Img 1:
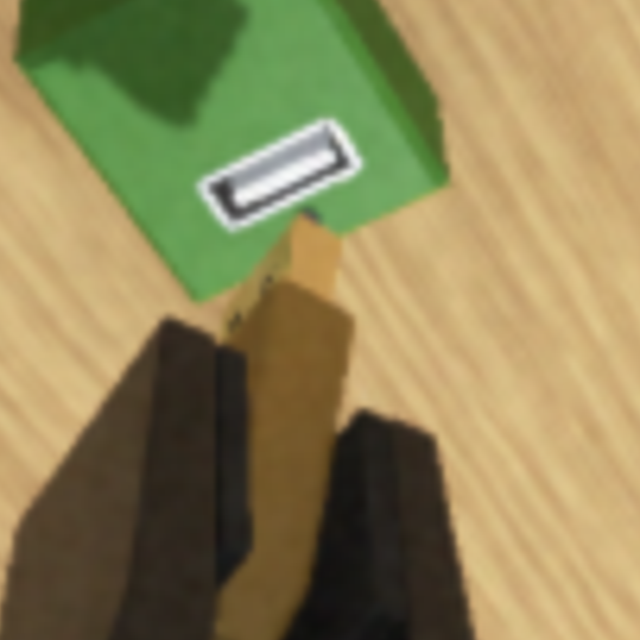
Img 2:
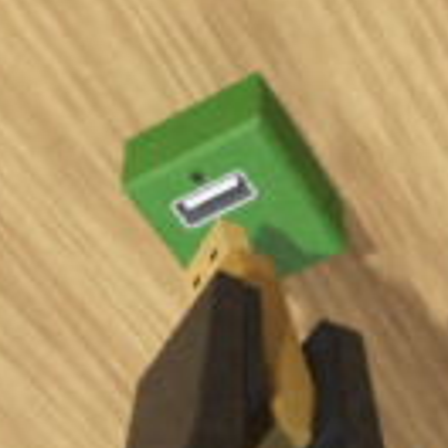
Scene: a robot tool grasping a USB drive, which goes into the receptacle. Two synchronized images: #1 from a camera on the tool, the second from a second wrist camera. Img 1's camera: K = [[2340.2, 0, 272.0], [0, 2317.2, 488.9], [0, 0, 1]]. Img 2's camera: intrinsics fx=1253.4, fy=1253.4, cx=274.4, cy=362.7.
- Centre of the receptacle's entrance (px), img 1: (279, 175)
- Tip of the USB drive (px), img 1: (284, 272)
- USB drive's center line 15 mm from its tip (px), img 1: (258, 388)
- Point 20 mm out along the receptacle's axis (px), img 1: (286, 312)
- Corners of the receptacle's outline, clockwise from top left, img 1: (204, 185), (328, 124), (355, 165), (232, 224)
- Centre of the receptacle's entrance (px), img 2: (213, 199)
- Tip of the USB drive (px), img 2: (212, 252)
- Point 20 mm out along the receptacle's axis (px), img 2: (212, 274)
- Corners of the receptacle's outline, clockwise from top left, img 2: (173, 205), (238, 172), (254, 194), (189, 226)
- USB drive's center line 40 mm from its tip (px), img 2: (258, 424)
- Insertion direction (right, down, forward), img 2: [-0.02, -0.66, 0.75]
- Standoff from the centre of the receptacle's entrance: 14.4 mm
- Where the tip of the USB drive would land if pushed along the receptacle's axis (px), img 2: (213, 199)
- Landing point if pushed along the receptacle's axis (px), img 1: (279, 175)
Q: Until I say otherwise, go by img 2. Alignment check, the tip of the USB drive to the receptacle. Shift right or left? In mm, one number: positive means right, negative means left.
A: 0.0
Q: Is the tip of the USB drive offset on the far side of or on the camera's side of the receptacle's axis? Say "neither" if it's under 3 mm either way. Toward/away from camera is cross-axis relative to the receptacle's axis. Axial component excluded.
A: neither
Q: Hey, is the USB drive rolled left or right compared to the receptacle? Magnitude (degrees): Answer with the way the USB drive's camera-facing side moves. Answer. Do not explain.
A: Left, 30°
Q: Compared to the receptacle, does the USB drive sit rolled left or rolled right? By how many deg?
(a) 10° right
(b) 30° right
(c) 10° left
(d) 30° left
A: d
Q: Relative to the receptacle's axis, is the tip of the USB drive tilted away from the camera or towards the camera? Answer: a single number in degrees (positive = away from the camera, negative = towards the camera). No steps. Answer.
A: 2
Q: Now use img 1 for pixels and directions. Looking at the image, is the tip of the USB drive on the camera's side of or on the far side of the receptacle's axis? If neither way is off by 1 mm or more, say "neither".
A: neither
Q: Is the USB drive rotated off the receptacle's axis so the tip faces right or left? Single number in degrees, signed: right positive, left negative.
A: 9
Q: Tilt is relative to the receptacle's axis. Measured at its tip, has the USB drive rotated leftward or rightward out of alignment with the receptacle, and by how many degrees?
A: Rightward, 9°
